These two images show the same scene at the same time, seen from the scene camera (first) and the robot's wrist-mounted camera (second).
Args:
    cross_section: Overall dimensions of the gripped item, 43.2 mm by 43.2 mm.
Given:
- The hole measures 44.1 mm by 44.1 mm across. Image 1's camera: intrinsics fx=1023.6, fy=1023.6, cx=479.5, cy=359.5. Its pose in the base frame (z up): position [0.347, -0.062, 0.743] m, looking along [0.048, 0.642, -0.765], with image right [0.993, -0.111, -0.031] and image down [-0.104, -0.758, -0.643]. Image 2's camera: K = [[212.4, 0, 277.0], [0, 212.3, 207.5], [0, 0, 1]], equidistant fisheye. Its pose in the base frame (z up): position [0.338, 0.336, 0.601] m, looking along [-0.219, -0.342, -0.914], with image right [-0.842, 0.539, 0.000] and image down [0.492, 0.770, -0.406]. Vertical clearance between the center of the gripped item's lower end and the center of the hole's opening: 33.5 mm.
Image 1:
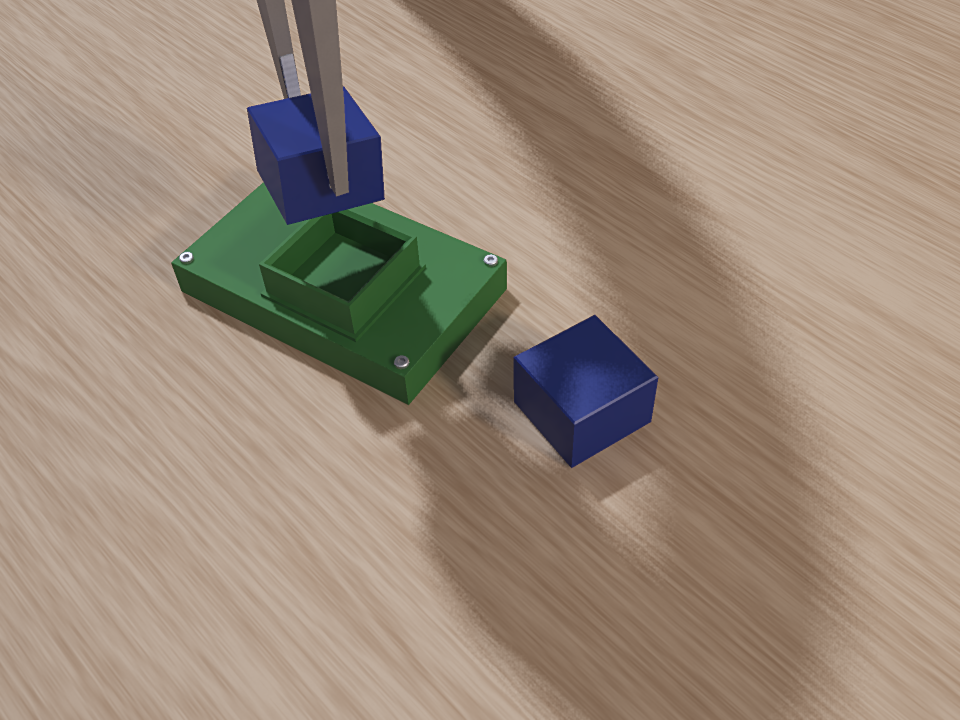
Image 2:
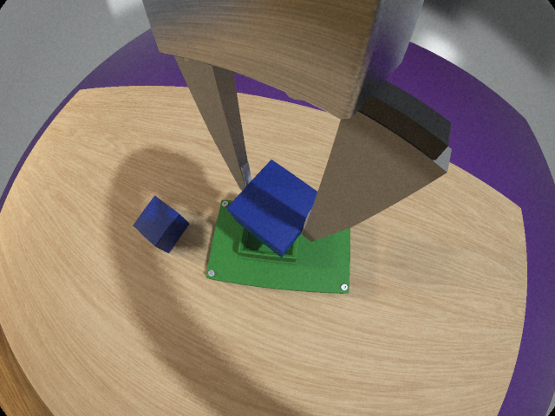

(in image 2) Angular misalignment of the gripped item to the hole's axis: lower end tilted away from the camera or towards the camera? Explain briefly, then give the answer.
Lower end at [276, 217]
30 mm back along its center line: [276, 203]
If it were straight, that would be at [276, 199]
The difference has a component of 4.6 px towards the camera
At about 1.48 px/mm, that's 4.6 / 1.48 = 3.1 mm
Its top leans asin(3.1 / 30) = 6° that way, so its lower end points away from the camera
So: Away
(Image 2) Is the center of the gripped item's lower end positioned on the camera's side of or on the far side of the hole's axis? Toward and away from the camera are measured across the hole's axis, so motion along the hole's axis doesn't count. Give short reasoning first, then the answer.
Image 2: lower end at [276, 217], hole at [270, 227]
Image 1: lower end at [320, 186], hole at [338, 250]
Let g be the gap along the axis, d the offset away from image 2's camera, and s the offset to the right in image 2
s ≈ 5.5 mm
In image 2 it looks 7.5 mm out along the axis: 0.32 g + 0.95 d - 0.04 s = 7.5
In image 1 it looks 28.4 mm out along the axis: 0.73 g - 0.56 d + 0.39 s = 28.4
Solving: g = 33.5 mm, d = -3.2 mm
So: Camera's side
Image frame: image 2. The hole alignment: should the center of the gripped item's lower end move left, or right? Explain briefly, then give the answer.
Lower end at [276, 217], hole at [270, 227]
Gap along the axis ≈ 33.5 mm
Pushed straight in, it lands at [276, 230]
Its miss has a component of 6.2 px right
Scale that way ≈ 1.12 px/mm
Offset = 6.2 / 1.12 = 5.5 mm
So: Left
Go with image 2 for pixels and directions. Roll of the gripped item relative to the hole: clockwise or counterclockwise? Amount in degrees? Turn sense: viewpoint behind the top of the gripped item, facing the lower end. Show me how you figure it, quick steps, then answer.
Across its lower end, its midline runs from [255, 200] to [299, 234]
Matched to the hole, that would run from [249, 214] to [304, 220]
So it's rolled about 32° clockwise
So: 32° clockwise
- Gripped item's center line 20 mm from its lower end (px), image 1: [315, 146]
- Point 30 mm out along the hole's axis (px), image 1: [328, 199]
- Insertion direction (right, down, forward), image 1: [0.03, 0.64, 0.76]
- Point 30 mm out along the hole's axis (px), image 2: [269, 215]
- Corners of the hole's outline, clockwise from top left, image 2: [250, 203], [296, 207], [292, 254], [242, 248]
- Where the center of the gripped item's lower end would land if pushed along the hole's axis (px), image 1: [331, 242]
